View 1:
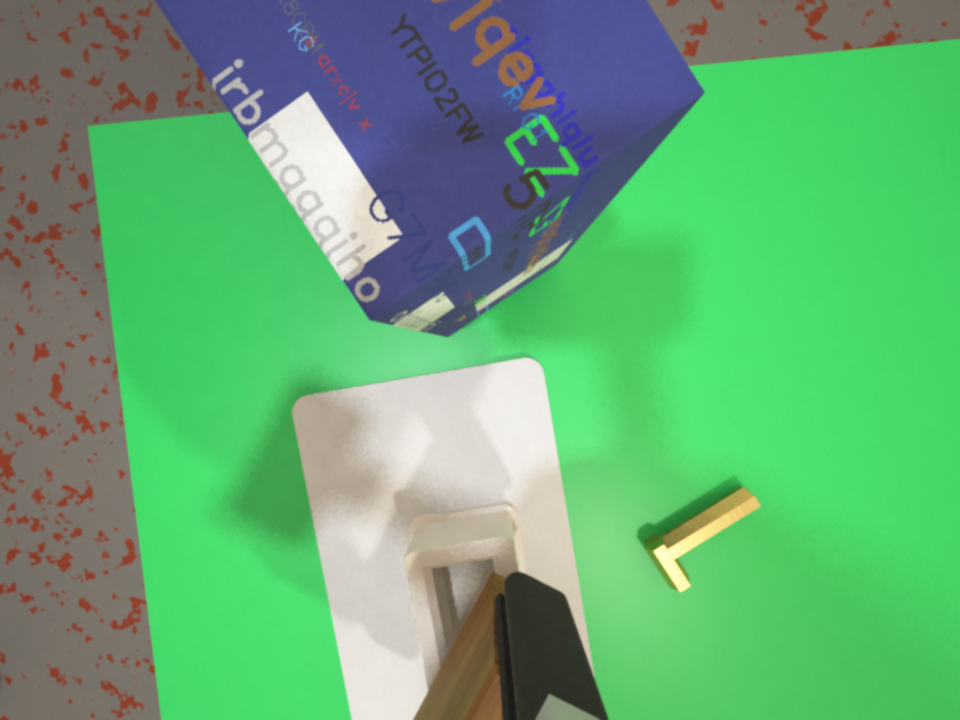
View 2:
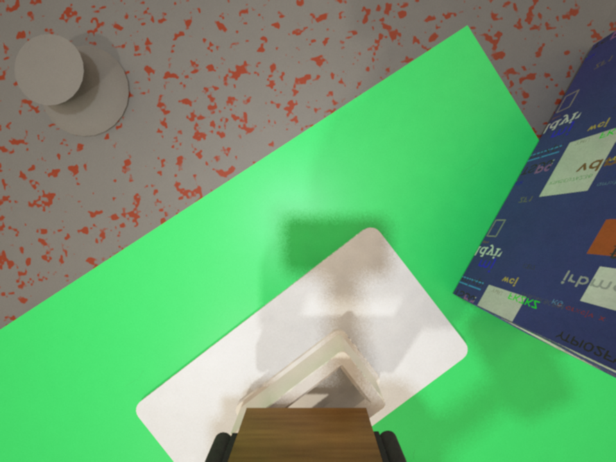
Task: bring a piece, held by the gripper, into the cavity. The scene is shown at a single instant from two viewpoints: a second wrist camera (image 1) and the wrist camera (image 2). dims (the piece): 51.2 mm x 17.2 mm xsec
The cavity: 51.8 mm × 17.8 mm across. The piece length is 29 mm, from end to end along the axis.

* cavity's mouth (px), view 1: (477, 656)
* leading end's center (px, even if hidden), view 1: (477, 662)
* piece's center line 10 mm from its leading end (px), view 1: (476, 699)
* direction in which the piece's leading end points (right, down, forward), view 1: [0.02, -0.04, 1.00]
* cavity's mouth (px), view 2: (306, 421)
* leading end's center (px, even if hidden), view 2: (306, 425)
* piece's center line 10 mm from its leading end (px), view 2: (306, 448)
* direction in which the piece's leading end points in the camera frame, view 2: [0.01, -0.02, 1.00]
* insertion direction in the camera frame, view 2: [0.01, -0.02, 1.00]
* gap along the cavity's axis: 2 mm
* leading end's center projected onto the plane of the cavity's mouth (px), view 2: (306, 422)
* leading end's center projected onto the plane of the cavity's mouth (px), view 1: (477, 656)
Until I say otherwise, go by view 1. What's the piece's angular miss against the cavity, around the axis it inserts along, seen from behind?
37 degrees clockwise
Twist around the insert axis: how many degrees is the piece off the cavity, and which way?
37°, clockwise
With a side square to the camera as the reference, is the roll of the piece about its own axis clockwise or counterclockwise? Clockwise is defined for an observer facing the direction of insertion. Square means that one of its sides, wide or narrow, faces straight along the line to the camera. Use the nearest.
clockwise
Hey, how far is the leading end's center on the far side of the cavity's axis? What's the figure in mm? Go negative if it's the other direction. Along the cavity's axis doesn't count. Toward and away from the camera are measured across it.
0
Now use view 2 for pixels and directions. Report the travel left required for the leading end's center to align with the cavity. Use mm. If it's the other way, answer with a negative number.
0
